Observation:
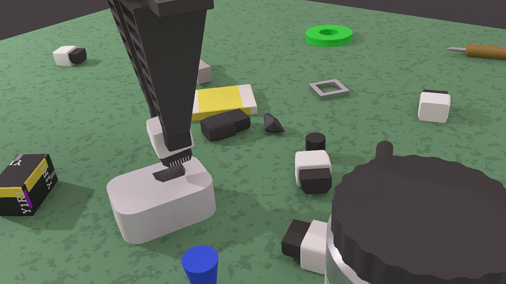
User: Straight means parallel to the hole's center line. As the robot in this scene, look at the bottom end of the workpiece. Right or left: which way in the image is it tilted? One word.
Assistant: right
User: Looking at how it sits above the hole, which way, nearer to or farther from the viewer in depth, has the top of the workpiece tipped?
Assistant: Toward the viewer
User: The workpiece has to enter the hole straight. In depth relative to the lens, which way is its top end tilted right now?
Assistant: Toward the lens
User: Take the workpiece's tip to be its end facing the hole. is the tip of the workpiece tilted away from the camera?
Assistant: yes
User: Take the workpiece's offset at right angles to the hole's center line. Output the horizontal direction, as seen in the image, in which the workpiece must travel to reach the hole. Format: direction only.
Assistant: left
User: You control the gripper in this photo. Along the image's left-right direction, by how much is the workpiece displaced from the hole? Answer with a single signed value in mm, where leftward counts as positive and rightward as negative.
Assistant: -5.6 mm
